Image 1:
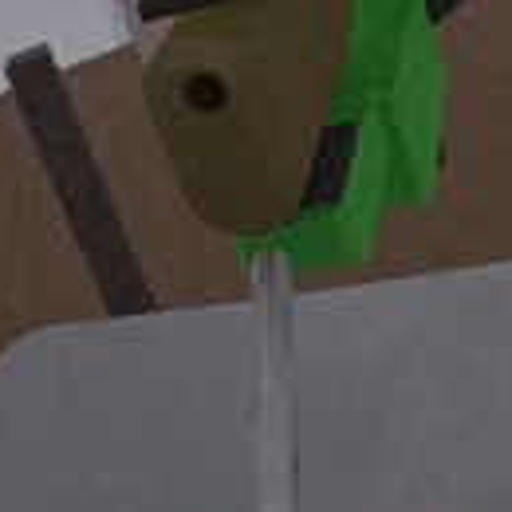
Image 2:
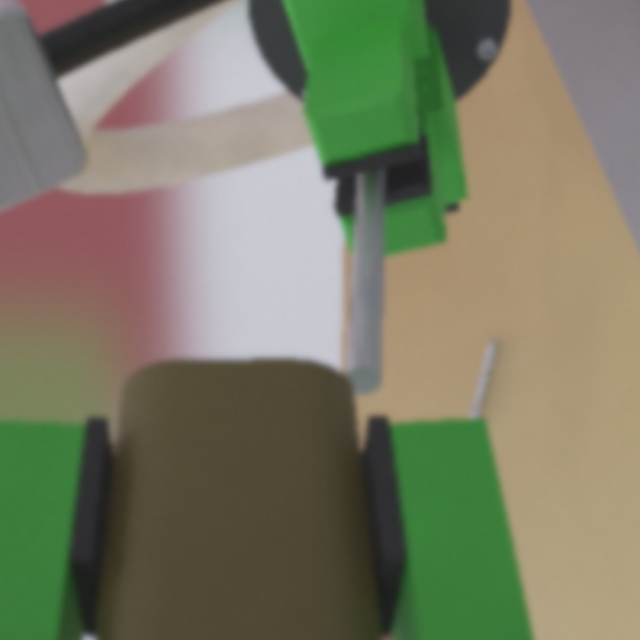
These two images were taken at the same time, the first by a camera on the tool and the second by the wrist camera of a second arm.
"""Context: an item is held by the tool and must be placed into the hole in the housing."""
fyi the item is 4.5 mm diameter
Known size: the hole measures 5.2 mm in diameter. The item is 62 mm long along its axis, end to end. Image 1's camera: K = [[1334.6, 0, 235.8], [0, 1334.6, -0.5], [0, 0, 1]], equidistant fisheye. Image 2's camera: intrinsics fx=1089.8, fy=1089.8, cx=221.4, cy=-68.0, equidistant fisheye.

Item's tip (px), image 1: (271, 263)
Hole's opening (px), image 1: (205, 94)
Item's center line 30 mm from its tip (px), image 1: (275, 443)
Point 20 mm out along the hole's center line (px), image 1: (162, 180)
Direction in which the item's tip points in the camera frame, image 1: [0.01, -0.44, 0.90]
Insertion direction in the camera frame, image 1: [0.19, -0.37, 0.91]
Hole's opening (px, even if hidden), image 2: (176, 391)
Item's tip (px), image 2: (363, 380)
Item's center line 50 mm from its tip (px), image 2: (371, 184)
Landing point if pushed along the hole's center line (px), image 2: (364, 394)
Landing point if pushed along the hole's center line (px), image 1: (275, 253)
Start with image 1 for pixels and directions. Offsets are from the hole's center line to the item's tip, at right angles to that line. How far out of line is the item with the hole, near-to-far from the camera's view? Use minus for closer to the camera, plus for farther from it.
+16.7 mm
